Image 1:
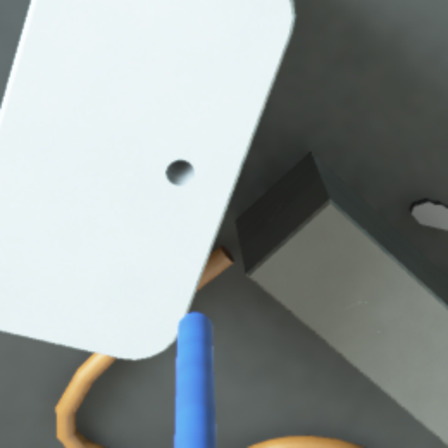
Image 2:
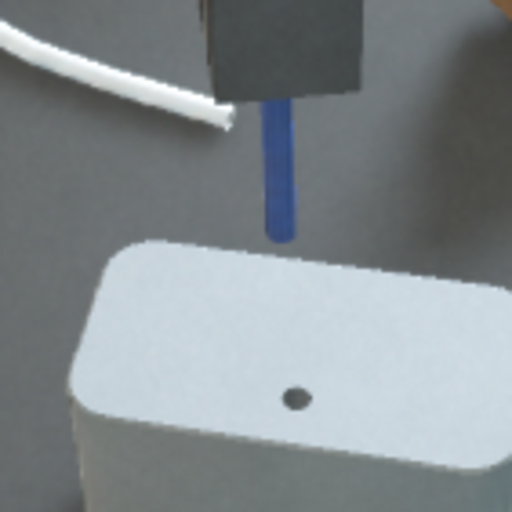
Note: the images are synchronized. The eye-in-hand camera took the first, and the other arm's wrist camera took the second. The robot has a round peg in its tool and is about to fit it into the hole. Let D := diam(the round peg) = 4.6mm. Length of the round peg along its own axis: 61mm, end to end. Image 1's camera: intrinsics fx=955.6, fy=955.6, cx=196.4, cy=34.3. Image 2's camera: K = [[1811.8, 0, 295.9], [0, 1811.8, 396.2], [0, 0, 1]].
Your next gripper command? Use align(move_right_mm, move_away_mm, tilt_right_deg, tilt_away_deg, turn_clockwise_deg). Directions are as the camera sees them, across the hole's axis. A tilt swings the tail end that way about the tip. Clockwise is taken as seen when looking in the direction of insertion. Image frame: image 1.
align(0.0, -2.5, 3, -1, 0)
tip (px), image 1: (195, 327)
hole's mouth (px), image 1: (180, 172)
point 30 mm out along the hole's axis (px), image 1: (189, 268)
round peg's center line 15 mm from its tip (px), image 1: (195, 406)
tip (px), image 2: (281, 233)
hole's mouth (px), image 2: (296, 398)
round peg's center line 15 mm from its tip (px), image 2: (278, 156)
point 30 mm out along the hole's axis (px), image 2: (297, 277)
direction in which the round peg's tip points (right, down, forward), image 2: [0.02, 0.67, 0.74]
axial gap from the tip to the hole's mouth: 40.3 mm
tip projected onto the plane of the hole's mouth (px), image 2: (282, 400)
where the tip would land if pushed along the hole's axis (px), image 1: (181, 185)
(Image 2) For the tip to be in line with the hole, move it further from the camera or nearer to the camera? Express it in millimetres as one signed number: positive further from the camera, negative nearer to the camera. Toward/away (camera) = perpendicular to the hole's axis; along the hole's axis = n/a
0.5
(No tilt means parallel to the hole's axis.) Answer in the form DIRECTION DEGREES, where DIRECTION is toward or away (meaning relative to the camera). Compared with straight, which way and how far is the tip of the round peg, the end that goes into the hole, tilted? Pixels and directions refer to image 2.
toward 3
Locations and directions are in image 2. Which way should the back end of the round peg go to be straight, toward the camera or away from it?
Toward the camera, by 3°.
